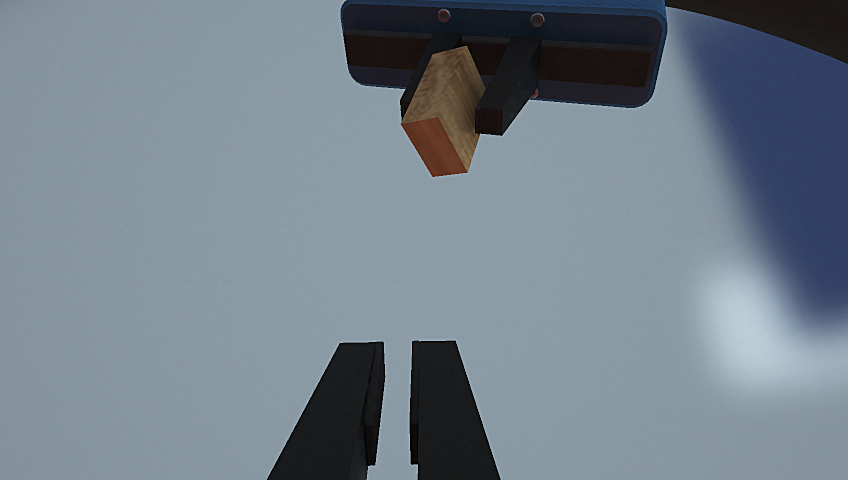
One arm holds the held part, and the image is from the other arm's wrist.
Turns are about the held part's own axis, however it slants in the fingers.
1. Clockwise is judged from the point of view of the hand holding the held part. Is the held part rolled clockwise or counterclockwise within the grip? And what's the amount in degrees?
18.8° clockwise
